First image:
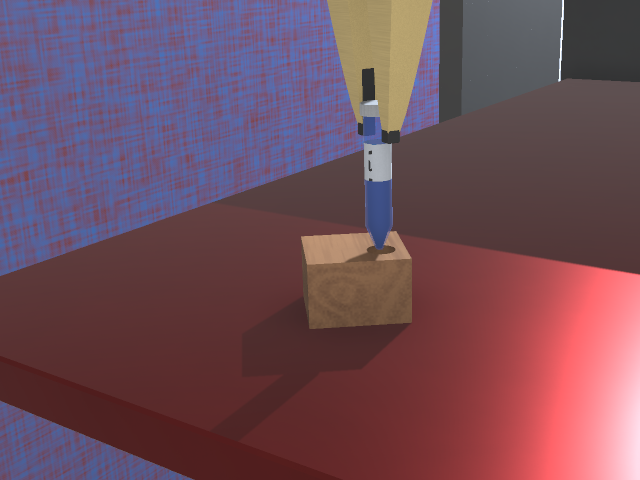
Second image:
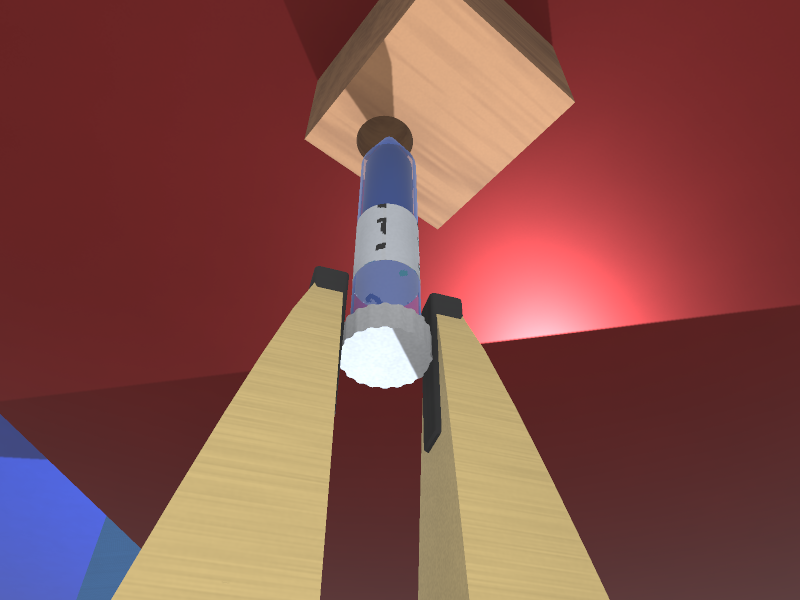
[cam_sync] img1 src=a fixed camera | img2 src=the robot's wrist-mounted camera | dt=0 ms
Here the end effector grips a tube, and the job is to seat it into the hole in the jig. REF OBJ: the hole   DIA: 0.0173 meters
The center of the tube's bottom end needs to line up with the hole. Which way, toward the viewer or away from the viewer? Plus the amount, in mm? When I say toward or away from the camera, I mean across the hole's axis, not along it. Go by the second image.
0.0 mm
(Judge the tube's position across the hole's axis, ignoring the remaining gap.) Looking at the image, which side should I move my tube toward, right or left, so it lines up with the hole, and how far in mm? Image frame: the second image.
Left, 1.4 mm
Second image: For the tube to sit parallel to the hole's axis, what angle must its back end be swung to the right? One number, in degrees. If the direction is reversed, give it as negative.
-0.5
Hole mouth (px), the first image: (381, 249)
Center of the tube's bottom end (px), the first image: (379, 248)
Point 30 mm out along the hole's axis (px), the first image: (380, 200)
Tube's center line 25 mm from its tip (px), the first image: (378, 208)
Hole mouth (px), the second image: (384, 141)
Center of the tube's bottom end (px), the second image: (389, 142)
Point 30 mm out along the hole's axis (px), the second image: (382, 198)
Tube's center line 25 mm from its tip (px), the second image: (388, 189)
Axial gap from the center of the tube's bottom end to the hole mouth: 0.2 mm
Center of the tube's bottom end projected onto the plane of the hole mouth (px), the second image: (389, 142)
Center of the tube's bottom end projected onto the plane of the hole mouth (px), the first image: (379, 249)
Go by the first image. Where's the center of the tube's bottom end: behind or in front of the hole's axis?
Behind
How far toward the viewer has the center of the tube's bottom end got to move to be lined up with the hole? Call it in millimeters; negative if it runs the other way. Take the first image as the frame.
1.0
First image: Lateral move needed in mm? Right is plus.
0.9 mm
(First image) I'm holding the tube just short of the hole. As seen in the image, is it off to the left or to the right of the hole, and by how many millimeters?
To the left, 0.9 mm
